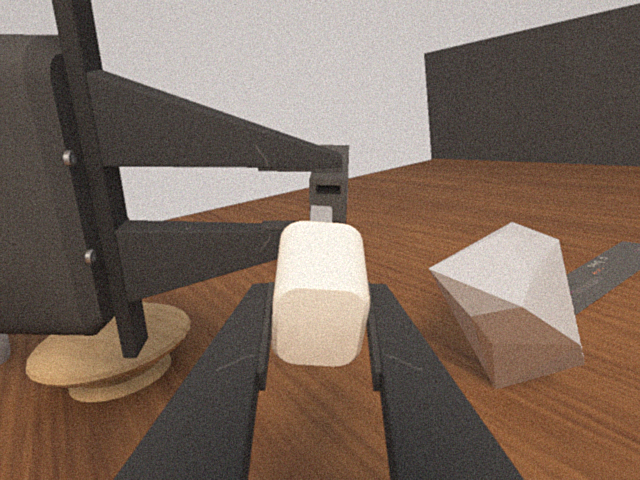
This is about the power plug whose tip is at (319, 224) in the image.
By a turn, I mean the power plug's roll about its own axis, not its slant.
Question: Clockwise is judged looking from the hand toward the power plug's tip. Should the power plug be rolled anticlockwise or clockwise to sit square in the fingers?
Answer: anticlockwise
